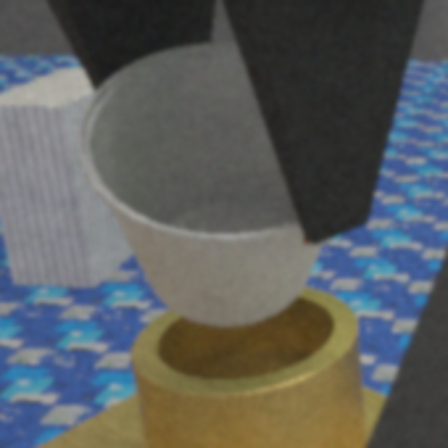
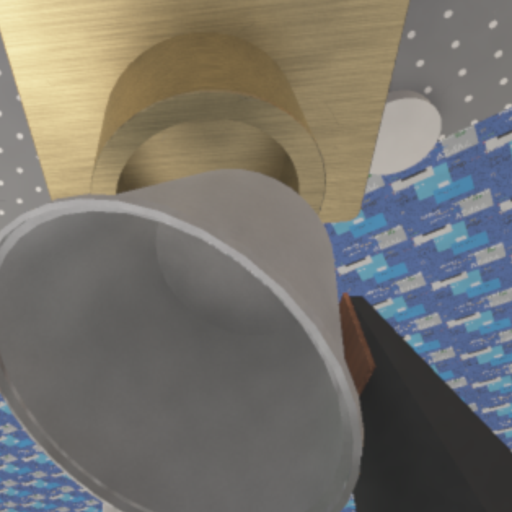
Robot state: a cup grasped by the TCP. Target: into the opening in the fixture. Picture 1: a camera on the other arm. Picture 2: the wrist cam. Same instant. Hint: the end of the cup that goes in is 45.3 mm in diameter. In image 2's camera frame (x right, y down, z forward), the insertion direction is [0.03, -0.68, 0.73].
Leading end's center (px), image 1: (231,260)
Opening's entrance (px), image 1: (247,332)
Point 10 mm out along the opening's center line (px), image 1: (244,302)
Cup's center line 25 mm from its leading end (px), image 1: (230,202)
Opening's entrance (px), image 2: (206,203)
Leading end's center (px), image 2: (236,258)
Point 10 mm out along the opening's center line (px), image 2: (208,225)
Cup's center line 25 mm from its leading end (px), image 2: (197,311)
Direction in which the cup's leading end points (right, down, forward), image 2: [0.46, -0.44, 0.77]
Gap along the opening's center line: 20.9 mm
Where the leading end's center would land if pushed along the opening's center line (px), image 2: (228,207)
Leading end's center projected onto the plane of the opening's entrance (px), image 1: (239,324)
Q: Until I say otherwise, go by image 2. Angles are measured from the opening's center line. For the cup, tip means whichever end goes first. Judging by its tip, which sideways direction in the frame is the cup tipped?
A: Right
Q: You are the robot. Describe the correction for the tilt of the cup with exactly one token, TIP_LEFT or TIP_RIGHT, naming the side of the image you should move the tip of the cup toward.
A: TIP_LEFT
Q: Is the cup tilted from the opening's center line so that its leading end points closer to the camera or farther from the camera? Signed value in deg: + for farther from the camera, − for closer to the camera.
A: 18
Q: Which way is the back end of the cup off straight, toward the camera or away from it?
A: Toward the camera, by 18°.
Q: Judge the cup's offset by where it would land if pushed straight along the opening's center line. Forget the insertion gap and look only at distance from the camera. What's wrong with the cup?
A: Too far from the camera.
